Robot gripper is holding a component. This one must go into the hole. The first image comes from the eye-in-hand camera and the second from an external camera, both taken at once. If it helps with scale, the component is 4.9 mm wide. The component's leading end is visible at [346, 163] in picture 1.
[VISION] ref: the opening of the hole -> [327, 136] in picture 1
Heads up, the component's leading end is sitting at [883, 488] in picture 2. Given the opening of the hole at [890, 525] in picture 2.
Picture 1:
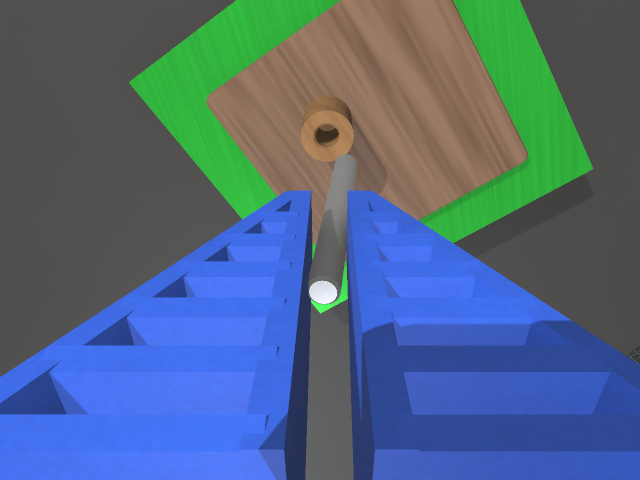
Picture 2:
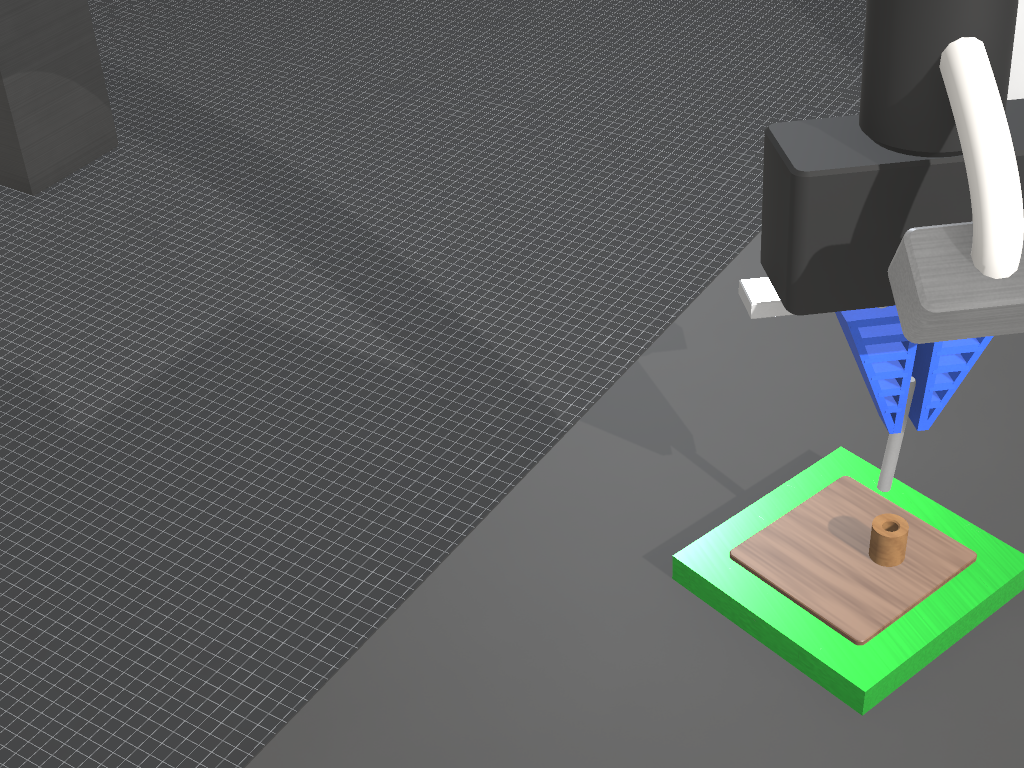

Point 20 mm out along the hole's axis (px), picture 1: [327, 166]
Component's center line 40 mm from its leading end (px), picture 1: [329, 258]
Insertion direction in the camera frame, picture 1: [0.00, -0.49, 0.87]
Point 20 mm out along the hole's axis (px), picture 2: [895, 483]
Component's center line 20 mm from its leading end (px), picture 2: [893, 445]
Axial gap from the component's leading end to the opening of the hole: 18 mm
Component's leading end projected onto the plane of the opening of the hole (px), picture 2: [879, 526]
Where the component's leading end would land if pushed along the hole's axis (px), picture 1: [344, 137]
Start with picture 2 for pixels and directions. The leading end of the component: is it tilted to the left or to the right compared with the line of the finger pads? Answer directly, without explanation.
Left
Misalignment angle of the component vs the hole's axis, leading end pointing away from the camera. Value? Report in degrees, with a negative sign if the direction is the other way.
-2
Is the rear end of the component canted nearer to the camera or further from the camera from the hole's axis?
Further
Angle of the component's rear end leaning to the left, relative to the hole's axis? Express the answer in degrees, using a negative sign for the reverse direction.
-5
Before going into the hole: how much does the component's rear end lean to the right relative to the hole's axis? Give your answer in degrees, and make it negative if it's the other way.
5
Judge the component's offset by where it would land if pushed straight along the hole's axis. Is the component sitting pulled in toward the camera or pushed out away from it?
Pulled in toward the camera, 1 mm.
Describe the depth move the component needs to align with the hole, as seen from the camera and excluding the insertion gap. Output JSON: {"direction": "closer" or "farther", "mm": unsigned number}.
{"direction": "farther", "mm": 1}
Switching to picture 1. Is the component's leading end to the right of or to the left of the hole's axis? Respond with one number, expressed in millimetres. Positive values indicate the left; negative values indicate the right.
-4
